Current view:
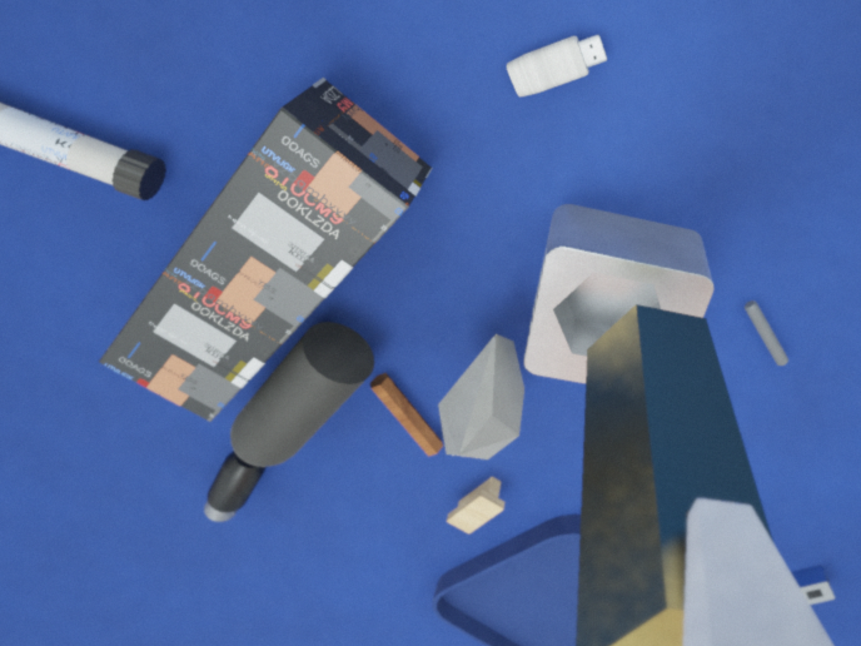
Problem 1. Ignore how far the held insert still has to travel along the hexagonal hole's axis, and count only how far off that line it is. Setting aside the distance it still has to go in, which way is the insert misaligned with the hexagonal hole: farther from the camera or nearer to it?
Nearer

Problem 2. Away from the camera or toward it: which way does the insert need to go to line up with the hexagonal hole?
away

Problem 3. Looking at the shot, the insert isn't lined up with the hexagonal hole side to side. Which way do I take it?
Left

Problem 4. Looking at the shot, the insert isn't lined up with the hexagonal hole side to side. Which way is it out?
Right

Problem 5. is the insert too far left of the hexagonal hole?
no

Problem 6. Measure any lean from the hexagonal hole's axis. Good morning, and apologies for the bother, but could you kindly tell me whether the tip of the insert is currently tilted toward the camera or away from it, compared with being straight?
Away

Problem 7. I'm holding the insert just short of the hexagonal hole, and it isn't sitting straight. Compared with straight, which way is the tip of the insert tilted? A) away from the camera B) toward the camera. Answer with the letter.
A
